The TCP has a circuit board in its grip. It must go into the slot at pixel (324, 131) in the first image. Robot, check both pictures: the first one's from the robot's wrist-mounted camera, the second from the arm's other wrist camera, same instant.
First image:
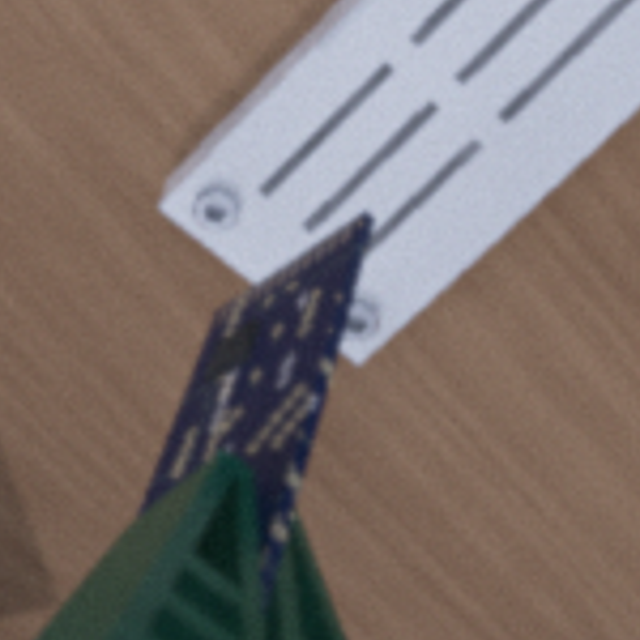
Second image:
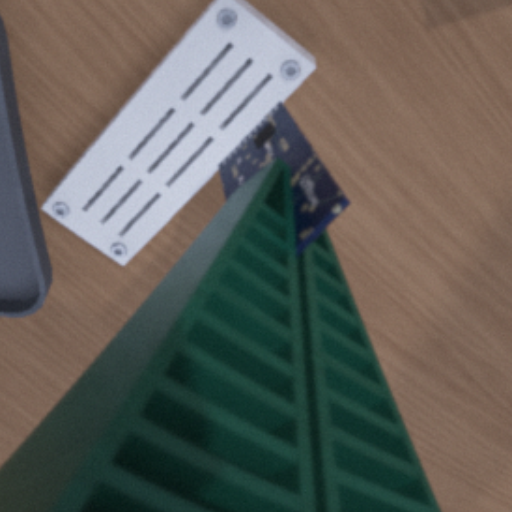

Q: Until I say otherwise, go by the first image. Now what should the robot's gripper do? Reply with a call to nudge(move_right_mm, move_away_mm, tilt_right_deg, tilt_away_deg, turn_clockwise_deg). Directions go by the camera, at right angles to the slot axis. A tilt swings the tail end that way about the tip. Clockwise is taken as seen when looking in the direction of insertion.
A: nudge(2.3, -3.9, 8, -11, -4)
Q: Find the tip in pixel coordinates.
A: (293, 265)
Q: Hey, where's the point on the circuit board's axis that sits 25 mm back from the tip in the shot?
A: (241, 421)
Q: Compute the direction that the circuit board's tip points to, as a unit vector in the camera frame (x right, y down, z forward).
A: [0.21, -0.51, 0.84]
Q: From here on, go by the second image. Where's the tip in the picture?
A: (250, 134)
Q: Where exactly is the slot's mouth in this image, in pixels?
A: (245, 102)
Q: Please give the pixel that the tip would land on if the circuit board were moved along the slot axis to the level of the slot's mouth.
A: (253, 91)
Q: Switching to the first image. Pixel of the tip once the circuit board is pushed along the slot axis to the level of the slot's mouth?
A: (304, 157)
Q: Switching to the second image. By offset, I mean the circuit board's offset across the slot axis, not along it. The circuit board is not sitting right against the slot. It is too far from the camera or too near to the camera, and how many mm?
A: Too near to the camera, by 3.9 mm.
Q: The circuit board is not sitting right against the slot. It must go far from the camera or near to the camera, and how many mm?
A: Far from the camera, by 3.9 mm.
